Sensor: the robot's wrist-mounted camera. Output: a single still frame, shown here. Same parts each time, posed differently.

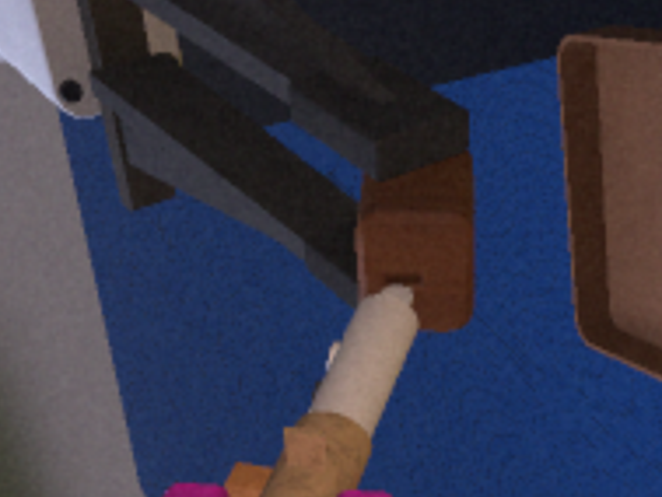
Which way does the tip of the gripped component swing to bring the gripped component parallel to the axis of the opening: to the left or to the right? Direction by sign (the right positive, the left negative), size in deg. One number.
-12.4

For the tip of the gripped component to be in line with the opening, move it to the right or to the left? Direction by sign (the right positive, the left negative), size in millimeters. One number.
0.2

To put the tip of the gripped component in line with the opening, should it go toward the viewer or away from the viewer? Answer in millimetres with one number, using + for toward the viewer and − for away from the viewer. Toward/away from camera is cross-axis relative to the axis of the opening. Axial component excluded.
-1.7

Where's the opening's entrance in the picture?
(403, 281)

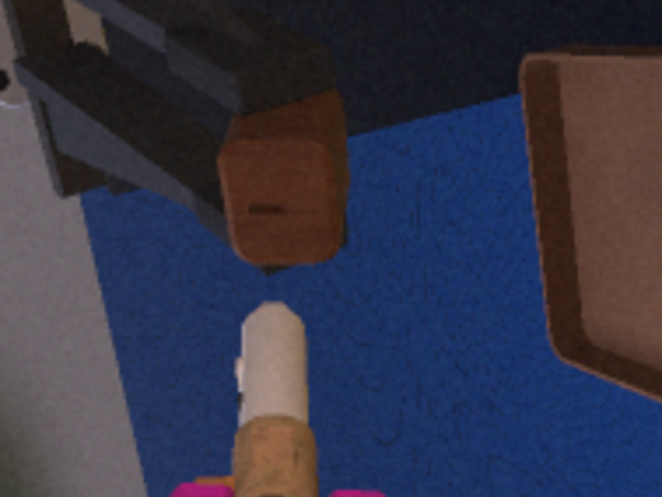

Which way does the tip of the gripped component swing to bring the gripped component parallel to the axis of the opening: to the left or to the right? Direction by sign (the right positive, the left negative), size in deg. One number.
6.7

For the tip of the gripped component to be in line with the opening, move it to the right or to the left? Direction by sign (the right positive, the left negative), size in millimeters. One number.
-3.7

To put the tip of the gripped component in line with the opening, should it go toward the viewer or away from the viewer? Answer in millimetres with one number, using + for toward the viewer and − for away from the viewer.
5.6

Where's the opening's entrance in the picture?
(268, 210)

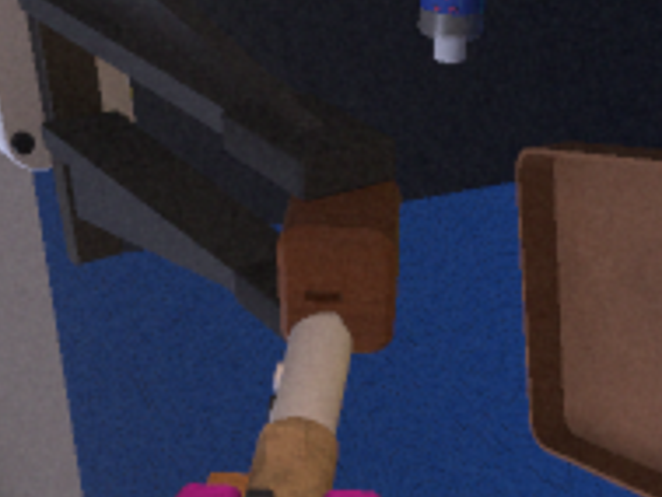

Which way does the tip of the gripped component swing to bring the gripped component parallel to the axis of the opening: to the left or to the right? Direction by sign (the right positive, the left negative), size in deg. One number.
-1.0

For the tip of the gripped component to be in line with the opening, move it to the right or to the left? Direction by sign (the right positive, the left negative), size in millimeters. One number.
-0.9

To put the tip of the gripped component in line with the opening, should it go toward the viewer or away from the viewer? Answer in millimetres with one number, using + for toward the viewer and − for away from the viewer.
1.0

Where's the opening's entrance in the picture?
(323, 297)
